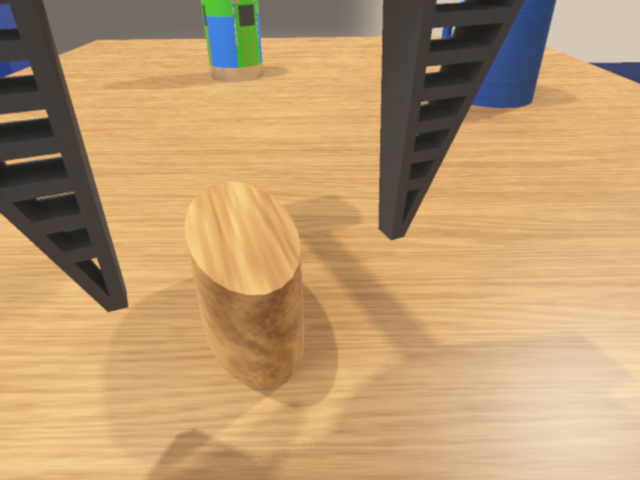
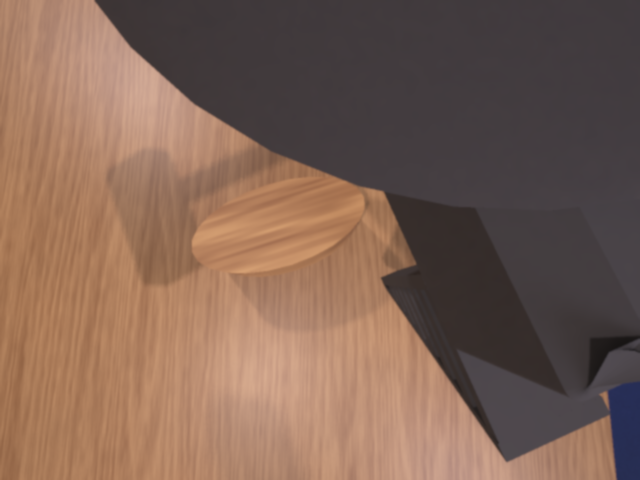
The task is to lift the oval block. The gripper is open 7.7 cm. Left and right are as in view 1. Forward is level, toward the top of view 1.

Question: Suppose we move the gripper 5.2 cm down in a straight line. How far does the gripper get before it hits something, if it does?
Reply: About 4.8 cm
